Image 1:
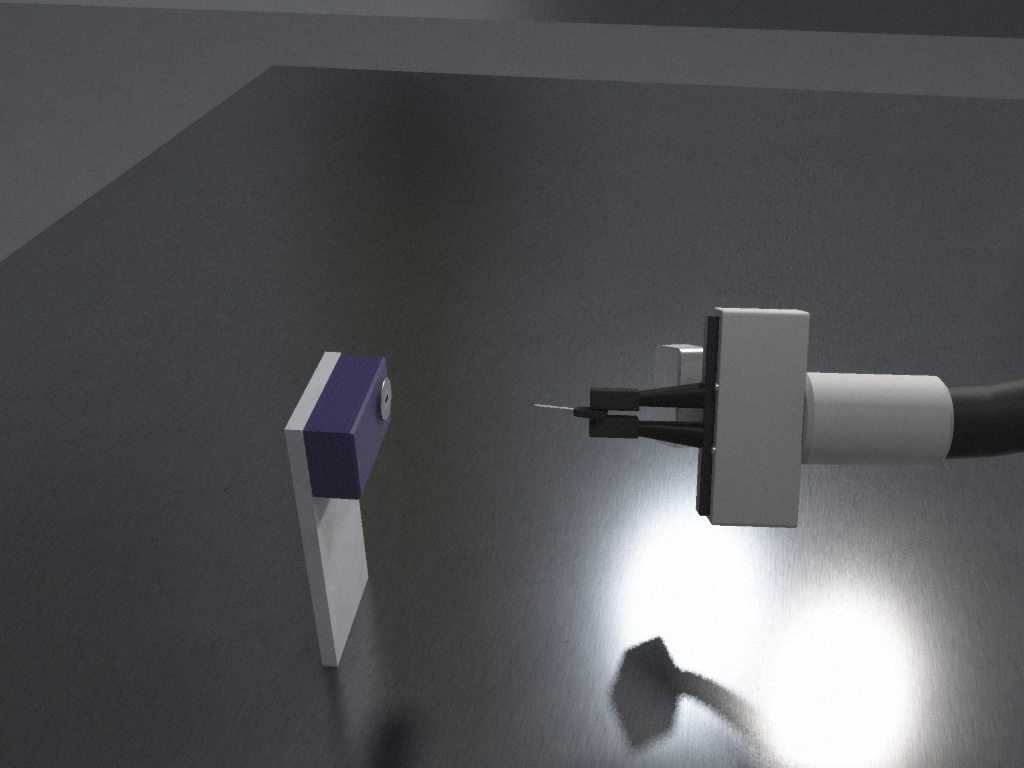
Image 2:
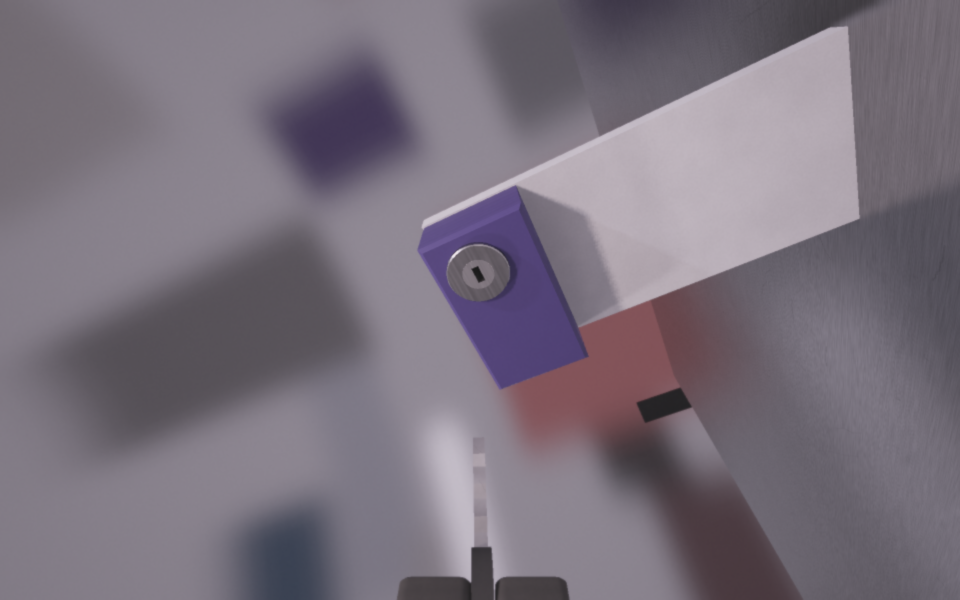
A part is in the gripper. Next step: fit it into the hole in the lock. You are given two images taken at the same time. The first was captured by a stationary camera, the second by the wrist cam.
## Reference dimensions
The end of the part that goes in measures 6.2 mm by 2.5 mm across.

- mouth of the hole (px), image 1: [386, 399]
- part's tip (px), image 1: [533, 406]
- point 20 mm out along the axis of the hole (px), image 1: [421, 401]
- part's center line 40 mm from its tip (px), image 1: [604, 414]
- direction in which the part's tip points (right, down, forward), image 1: [-0.95, -0.09, 0.29]
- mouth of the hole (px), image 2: [478, 274]
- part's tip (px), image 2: [478, 439]
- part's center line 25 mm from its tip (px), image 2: [481, 564]
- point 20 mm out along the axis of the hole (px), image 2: [478, 300]
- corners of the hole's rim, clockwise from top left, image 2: [471, 268], [478, 265], [485, 280], [478, 283]
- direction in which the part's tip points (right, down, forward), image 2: [-0.03, -0.64, 0.77]
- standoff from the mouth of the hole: 82.7 mm
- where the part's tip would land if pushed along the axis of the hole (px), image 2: [478, 274]
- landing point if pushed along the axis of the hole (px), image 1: [386, 399]
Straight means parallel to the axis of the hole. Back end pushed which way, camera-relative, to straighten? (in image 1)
Away from the camera.
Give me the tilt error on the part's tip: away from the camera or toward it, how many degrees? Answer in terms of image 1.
Away from the camera, 10°
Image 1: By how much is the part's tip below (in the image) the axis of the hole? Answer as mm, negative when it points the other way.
0.0
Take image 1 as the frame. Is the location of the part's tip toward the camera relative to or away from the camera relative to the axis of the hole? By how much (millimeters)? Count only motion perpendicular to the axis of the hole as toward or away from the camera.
0.0 mm
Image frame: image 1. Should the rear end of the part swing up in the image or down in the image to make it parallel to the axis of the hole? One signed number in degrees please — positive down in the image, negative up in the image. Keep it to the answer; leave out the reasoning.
-3
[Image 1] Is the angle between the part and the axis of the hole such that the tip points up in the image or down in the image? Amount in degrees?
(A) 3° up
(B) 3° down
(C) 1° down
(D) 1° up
A
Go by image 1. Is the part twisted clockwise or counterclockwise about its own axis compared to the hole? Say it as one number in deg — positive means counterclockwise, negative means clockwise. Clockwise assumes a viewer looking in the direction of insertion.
-25
